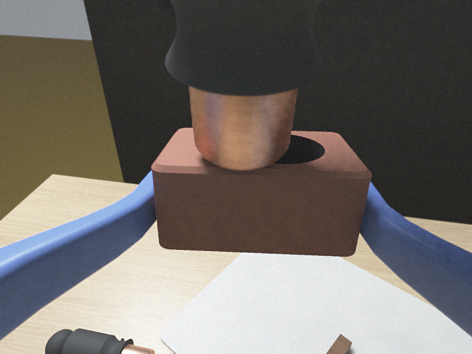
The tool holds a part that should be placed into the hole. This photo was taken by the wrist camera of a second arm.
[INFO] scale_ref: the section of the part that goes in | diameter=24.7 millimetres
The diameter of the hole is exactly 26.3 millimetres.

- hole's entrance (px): [277, 146]
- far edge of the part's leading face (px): [245, 116]
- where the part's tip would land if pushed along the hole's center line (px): [241, 154]
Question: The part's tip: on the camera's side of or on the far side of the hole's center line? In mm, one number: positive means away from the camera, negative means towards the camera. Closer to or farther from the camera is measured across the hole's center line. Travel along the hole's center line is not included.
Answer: -7.7
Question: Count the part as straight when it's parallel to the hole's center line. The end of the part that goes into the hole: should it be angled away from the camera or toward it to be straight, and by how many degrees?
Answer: Toward the camera, 18°
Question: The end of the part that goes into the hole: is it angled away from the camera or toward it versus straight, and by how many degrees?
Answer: Away from the camera, 18°
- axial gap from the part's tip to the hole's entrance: 3.8 mm
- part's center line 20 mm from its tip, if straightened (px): [244, 59]
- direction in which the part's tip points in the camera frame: [-0.01, 0.73, 0.68]
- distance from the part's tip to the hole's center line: 12.5 mm
